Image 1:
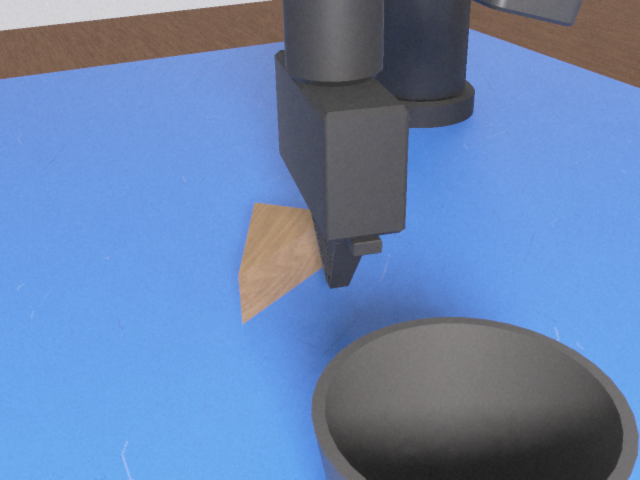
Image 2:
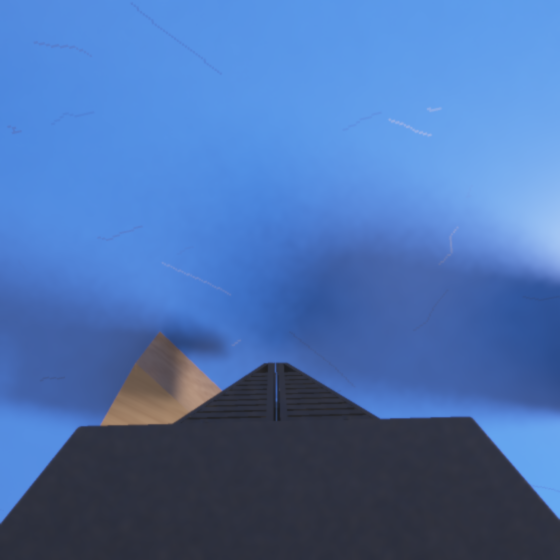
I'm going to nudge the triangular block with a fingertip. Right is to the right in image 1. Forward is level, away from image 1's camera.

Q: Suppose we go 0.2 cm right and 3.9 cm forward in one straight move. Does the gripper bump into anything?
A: Yes
